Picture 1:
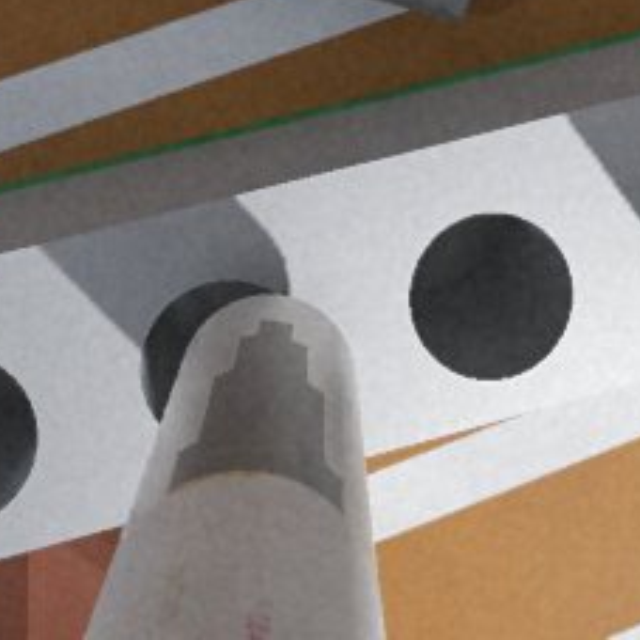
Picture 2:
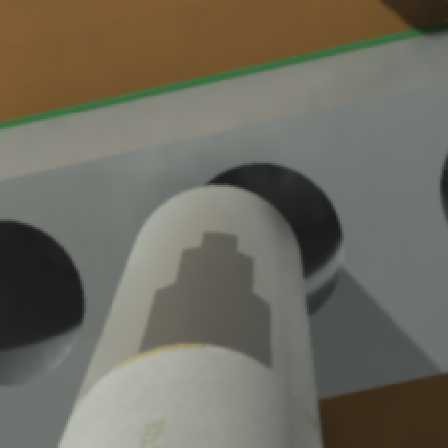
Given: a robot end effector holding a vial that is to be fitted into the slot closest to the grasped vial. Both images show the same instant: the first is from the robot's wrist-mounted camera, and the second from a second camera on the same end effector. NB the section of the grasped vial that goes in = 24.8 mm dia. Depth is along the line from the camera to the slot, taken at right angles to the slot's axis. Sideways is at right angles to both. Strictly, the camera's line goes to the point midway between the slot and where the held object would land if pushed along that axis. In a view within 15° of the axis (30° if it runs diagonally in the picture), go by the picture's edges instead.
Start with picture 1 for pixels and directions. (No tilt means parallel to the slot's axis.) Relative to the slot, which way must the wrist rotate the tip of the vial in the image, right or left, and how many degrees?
Left, 5 degrees
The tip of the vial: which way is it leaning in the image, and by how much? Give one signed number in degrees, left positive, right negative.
-5°
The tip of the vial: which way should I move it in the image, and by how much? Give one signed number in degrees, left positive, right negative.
5°
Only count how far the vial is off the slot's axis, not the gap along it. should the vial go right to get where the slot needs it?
no
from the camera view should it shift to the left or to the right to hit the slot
to the left
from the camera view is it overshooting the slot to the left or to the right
to the right
